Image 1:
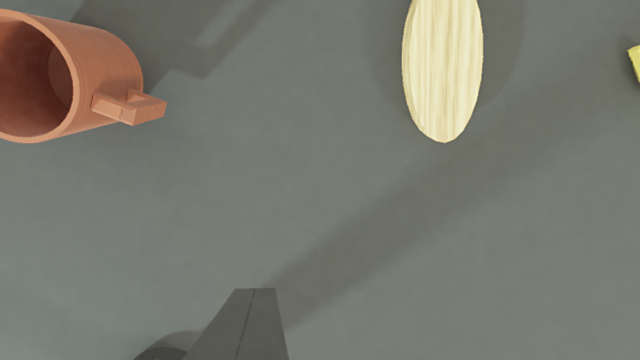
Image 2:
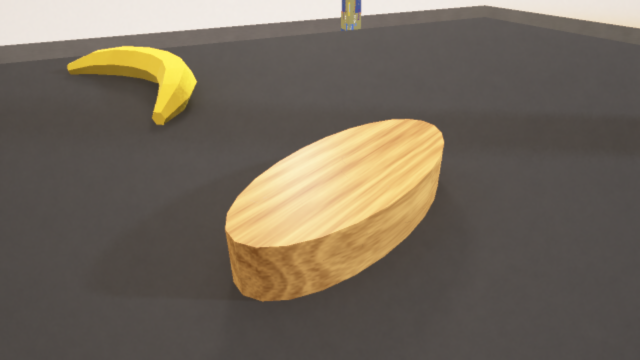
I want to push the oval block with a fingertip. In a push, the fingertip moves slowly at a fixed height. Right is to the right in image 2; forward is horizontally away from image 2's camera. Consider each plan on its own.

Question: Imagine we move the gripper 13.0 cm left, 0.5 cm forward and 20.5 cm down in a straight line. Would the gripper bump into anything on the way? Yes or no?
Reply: Yes

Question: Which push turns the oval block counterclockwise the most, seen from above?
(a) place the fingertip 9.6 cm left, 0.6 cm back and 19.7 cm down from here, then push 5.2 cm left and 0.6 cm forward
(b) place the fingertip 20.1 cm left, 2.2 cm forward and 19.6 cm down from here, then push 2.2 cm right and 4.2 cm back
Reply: (b)

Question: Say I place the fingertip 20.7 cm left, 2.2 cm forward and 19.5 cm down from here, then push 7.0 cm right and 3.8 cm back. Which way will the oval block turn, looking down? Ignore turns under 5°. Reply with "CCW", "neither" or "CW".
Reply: CCW
